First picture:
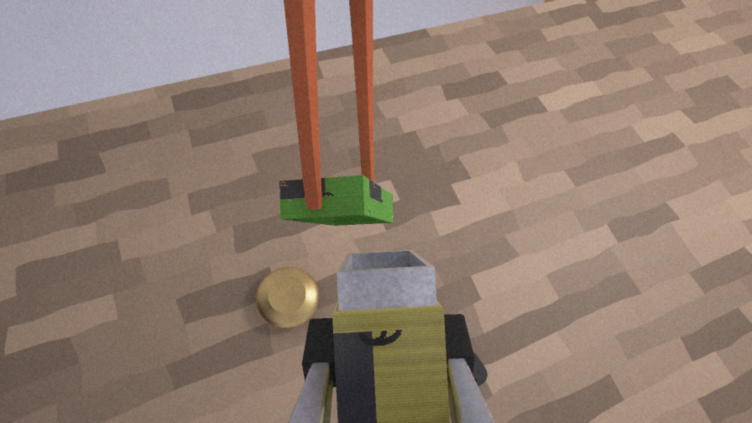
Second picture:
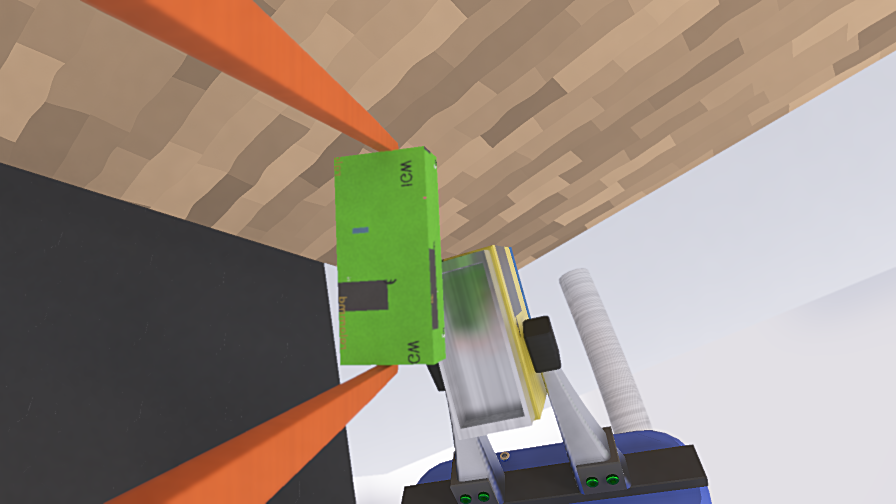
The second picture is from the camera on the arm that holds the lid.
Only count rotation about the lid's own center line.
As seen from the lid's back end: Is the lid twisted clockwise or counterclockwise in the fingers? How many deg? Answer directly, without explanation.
4° counterclockwise
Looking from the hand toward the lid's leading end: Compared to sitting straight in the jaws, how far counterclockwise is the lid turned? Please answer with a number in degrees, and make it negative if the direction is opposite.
4
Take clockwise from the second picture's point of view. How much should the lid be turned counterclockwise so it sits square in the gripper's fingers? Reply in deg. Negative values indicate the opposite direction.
-4
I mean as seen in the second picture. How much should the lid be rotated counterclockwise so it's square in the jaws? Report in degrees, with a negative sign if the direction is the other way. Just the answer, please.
-4
